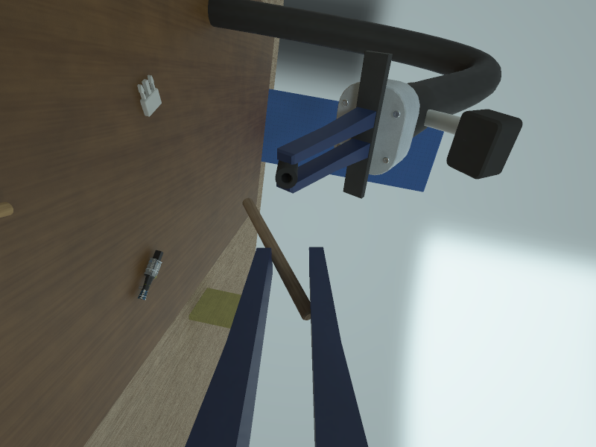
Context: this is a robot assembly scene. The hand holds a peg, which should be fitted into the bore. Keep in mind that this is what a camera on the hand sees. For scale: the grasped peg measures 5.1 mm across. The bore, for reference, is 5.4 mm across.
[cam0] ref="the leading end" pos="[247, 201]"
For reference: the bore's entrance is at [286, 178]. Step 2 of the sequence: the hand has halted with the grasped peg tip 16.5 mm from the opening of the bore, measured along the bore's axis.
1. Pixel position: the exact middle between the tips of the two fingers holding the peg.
[290, 258]
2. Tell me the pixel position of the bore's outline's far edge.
[285, 183]
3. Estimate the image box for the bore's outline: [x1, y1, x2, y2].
[281, 173, 291, 183]
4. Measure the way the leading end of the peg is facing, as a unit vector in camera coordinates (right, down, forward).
[-0.43, -0.63, 0.65]
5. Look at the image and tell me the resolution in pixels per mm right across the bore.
2.0
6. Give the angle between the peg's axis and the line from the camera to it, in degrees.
42°
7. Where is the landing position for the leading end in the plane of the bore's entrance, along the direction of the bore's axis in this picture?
[252, 187]
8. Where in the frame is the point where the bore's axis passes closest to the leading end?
[284, 191]
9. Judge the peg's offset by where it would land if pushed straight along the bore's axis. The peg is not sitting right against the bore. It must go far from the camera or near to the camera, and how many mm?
Near to the camera, by 9.4 mm.
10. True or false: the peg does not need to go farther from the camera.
True
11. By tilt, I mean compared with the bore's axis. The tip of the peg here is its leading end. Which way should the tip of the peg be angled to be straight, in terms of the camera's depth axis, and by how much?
Away from the camera, 7°
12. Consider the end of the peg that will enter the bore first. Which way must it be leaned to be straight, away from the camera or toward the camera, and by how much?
Away from the camera, 7°
